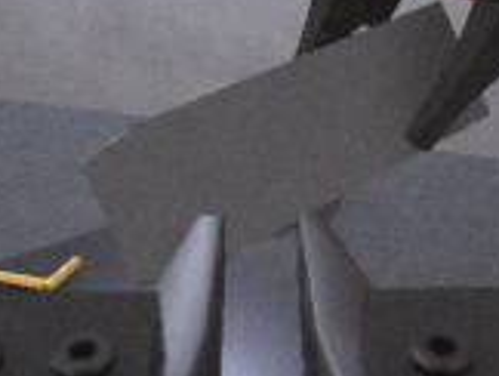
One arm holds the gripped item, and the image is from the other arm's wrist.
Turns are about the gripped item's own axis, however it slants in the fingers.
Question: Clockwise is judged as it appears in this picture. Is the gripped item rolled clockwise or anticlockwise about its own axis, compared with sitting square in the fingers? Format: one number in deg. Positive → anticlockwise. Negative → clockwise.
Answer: 30.1

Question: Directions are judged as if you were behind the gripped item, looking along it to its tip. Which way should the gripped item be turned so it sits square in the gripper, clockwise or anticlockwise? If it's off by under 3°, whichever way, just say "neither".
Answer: anticlockwise

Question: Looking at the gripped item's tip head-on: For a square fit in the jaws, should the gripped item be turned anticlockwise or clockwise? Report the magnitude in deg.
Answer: clockwise, 30.1°
